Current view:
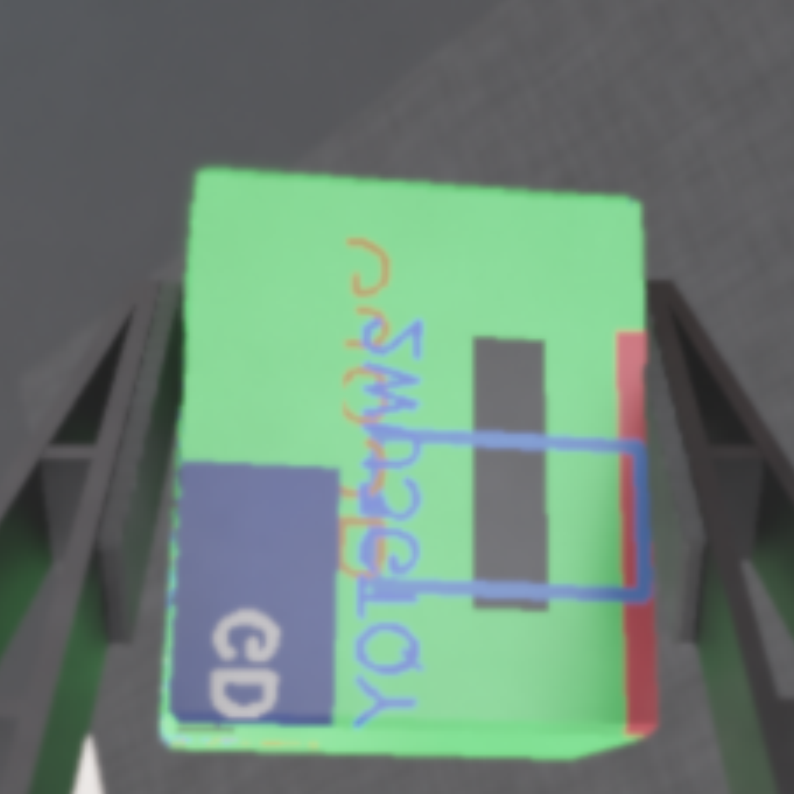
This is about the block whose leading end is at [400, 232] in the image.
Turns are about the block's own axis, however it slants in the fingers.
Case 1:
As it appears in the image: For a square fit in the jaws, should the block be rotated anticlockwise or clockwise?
anticlockwise

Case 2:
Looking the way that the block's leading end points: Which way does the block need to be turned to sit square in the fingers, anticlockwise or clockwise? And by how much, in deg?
9° anticlockwise

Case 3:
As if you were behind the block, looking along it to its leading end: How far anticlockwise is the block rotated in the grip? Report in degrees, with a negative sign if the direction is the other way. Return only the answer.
-9
